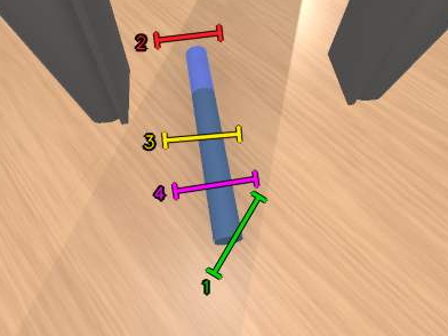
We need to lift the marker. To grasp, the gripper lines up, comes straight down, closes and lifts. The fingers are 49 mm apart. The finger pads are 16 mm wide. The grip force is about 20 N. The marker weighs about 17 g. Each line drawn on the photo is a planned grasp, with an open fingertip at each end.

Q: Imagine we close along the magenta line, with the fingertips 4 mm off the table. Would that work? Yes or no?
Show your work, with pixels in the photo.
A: Open fingertips: [175, 191] and [255, 178]
Way in: clear.
The fingers overlap it by 12 mm from their tips.
Width at the pads: 15 mm
Once gripped, the pads press on it head-on.
Weight: about 17 g
Center of mass: [209, 131], 36 mm horizontally from the middle of where it's gripped
The pads can hold that.
Answer: Yes
